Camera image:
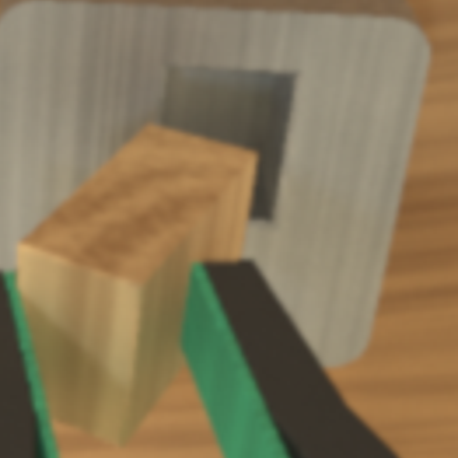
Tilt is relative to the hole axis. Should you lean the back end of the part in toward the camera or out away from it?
away
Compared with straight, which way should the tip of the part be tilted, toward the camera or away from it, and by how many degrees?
Toward the camera, 10.6°
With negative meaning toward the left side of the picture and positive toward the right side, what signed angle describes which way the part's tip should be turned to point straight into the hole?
-23.0°
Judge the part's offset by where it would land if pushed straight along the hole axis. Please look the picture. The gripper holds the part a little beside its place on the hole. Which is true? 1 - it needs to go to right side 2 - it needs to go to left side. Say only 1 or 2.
1
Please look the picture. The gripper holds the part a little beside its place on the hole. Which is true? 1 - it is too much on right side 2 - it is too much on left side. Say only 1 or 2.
2
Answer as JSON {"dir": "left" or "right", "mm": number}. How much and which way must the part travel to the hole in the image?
{"dir": "right", "mm": 5}
